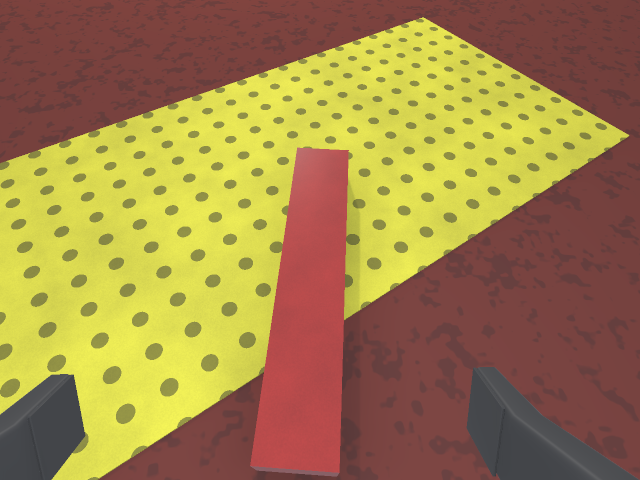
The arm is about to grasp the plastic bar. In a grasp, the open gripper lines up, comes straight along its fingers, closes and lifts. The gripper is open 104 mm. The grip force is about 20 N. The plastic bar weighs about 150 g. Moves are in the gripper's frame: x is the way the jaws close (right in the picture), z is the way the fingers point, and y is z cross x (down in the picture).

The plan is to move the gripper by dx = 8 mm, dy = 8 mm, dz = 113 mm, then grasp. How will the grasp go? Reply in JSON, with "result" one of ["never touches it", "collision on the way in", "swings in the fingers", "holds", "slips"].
{"result": "holds"}

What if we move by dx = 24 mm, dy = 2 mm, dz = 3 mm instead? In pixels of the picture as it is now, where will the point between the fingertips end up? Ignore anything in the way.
(365, 397)

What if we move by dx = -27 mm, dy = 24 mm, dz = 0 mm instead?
(181, 477)
